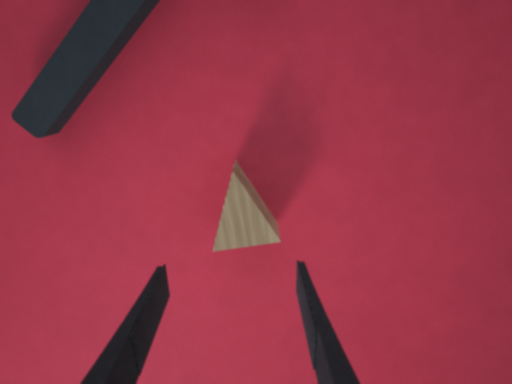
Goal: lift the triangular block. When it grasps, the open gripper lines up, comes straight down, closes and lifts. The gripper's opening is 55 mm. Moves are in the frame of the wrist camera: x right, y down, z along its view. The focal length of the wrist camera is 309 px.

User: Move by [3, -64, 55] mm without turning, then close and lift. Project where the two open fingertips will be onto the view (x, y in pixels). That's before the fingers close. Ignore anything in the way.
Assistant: [198, 148] and [289, 145]

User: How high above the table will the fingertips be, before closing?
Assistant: 20 mm

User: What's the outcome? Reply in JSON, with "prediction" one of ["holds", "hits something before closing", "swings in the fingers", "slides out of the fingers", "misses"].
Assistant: {"prediction": "misses"}

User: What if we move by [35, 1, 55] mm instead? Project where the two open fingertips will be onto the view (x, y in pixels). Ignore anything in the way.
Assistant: [252, 256] and [342, 253]

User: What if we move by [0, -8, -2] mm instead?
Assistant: [166, 262] and [296, 258]
